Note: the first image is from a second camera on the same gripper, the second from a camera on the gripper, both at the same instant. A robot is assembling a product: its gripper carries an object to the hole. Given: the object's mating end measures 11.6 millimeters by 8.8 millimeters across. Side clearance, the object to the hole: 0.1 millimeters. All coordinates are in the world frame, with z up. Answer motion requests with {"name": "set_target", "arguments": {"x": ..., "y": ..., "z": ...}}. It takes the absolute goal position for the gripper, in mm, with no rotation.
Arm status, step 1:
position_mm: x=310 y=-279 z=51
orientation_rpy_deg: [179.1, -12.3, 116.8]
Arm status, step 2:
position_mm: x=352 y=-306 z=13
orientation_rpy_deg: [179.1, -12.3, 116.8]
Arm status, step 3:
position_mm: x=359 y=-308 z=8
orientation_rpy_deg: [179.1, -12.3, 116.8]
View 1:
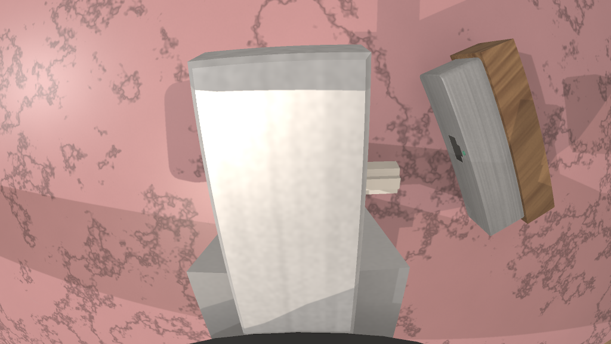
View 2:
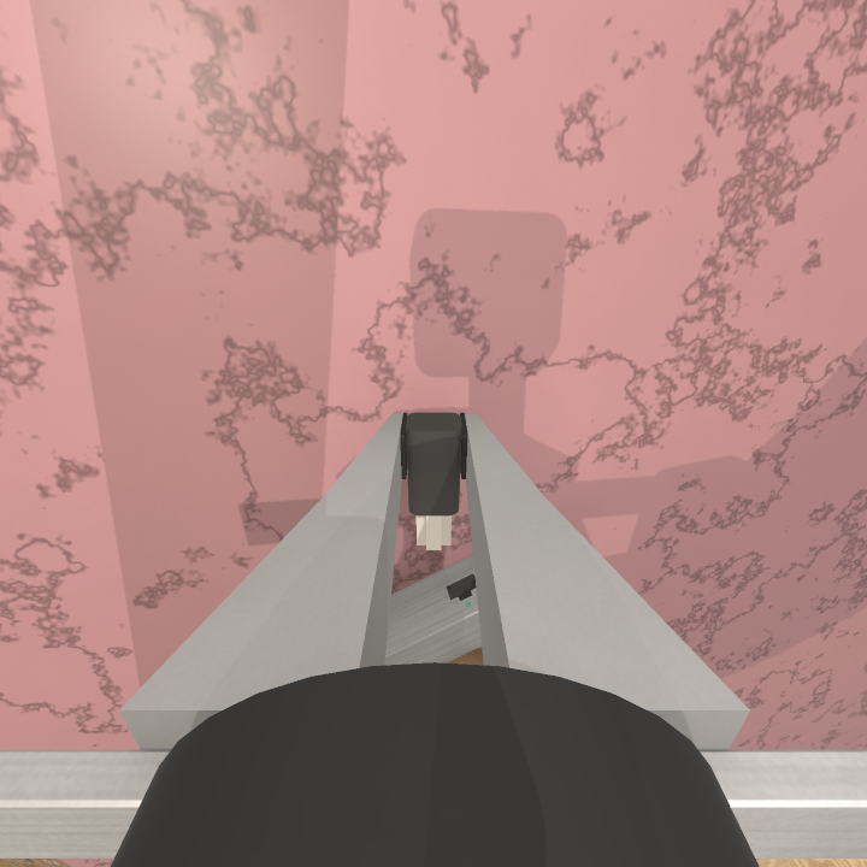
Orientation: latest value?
[179.1, -12.3, 116.8]
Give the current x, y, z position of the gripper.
x=359 y=-308 z=8
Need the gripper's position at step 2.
x=352 y=-306 z=13
